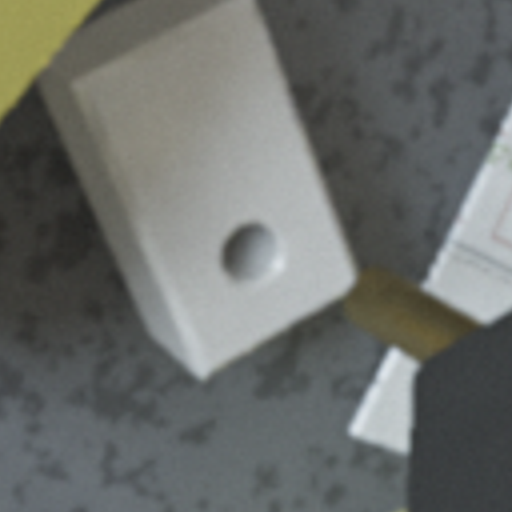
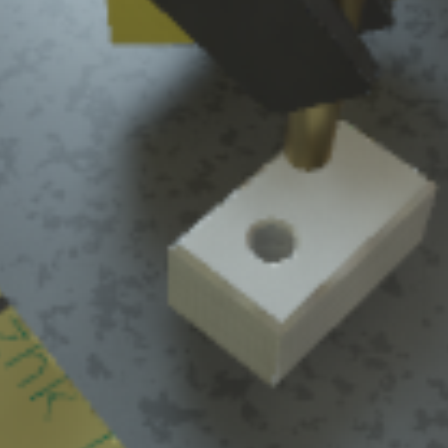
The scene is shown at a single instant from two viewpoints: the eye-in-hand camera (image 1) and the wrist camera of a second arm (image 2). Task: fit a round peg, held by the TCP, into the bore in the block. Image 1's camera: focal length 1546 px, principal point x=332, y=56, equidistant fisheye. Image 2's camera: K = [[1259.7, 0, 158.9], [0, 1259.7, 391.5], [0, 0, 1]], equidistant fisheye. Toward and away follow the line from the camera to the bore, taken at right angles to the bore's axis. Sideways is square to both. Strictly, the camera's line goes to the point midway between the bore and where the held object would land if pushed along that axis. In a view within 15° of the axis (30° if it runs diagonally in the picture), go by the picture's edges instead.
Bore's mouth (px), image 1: x=252, y=254
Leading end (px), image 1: x=372, y=297
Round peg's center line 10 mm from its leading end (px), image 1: x=428, y=330
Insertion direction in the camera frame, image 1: [-0.48, -0.18, 0.86]
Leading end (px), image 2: x=307, y=150
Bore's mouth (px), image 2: x=272, y=240
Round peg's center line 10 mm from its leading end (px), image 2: x=314, y=111
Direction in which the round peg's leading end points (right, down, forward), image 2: [0.00, 0.38, 0.93]
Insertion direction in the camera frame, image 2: [0.00, 0.48, 0.88]
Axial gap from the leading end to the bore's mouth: 24.6 mm
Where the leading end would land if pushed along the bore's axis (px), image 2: x=292, y=246
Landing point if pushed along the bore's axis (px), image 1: x=269, y=233

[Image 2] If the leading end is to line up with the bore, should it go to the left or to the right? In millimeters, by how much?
Left, 3.2 mm

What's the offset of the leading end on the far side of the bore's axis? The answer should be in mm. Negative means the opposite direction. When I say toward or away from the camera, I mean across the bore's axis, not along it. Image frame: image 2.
-0.5

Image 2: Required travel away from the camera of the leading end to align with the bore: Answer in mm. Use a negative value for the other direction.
0.5
